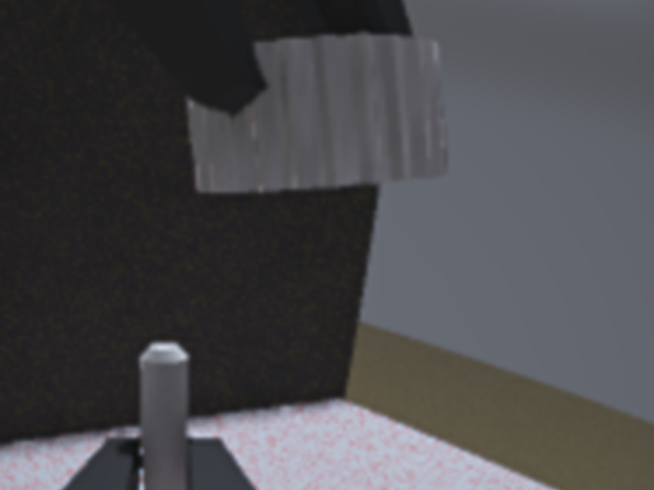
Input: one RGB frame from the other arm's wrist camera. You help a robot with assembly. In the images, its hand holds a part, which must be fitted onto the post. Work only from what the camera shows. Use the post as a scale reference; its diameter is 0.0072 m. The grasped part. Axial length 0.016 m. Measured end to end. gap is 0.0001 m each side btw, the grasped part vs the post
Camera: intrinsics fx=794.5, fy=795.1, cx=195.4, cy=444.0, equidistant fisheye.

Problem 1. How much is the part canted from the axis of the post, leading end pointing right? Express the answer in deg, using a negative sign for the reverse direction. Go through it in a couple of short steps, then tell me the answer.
Leading end at [322, 179]
10 mm back along its center line: [314, 97]
If it were straight, that would be at [323, 97]
The difference has a component of 9.4 px left
At about 8.34 px/mm, that's 9.4 / 8.34 = 1.1 mm
Its rear end leans asin(1.1 / 10) = 6° that way, so its leading end points right
So: 6
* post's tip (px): [163, 346]
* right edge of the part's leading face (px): [435, 172]
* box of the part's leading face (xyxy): [207, 170, 438, 191]
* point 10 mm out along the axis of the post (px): [163, 281]
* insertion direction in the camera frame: [0.00, 0.94, 0.34]
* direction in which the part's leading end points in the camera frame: [0.11, 0.92, 0.37]
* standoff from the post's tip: 25.8 mm
